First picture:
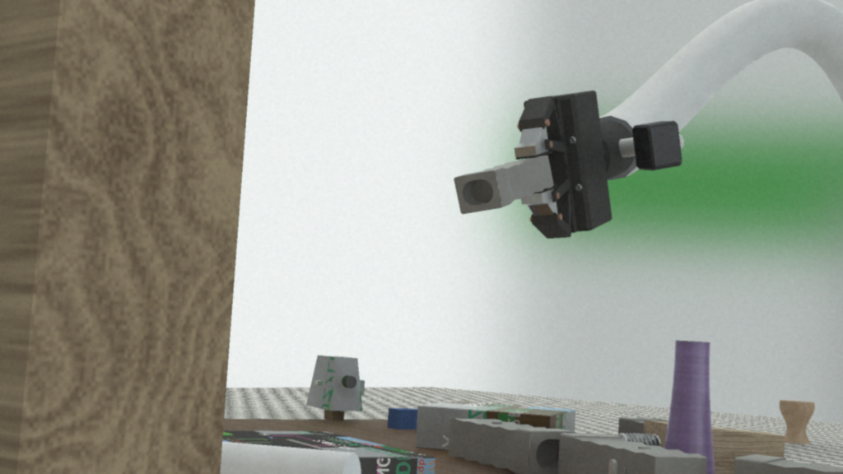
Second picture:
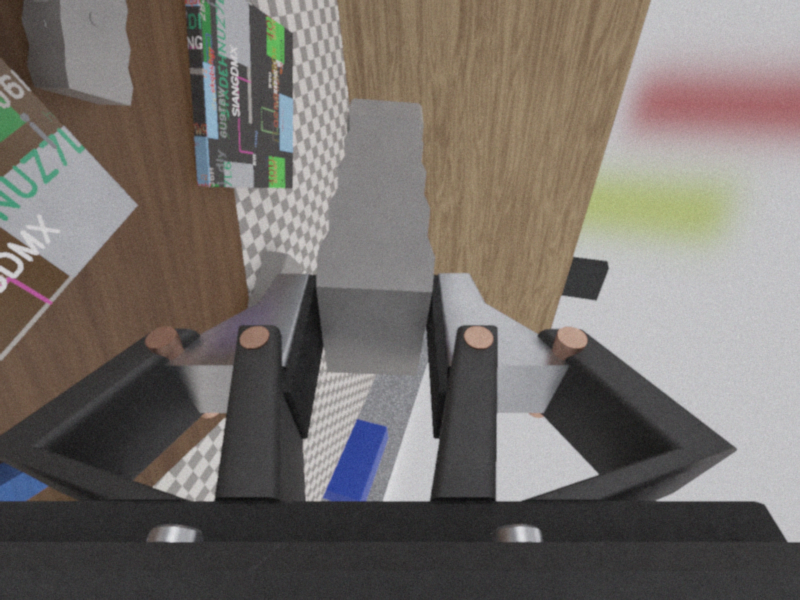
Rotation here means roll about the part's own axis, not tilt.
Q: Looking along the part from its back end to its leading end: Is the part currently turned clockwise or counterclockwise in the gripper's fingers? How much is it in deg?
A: Clockwise, 4.0 degrees
